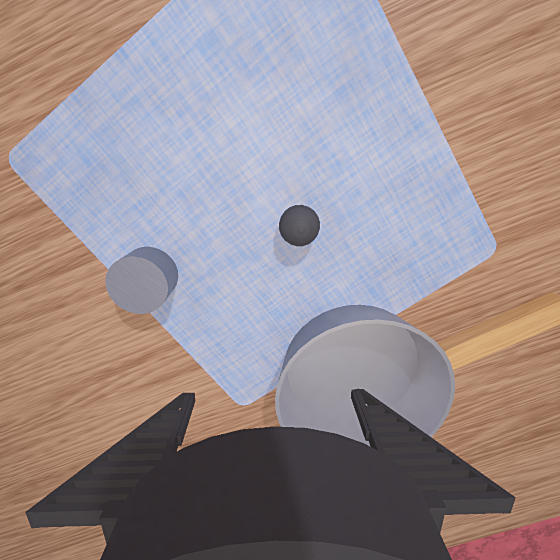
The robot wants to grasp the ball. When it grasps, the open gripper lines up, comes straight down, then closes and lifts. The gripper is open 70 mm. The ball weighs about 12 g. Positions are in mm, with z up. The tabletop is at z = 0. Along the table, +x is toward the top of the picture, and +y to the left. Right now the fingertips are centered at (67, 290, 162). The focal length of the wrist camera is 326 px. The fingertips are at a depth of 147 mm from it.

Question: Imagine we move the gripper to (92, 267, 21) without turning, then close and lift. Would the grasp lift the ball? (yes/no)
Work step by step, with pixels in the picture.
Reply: Open fingertips: (256, 256) and (340, 255)
Their height above the table: 21 mm
Way in: clear.
Between the pads: nothing. They close 6 mm to the side of it.
Answer: no

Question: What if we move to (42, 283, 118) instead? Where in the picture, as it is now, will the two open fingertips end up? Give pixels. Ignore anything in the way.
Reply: (226, 380) and (342, 377)

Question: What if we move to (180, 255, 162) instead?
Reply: (268, 118) and (476, 117)

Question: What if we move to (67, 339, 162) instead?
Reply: (83, 398) and (241, 395)
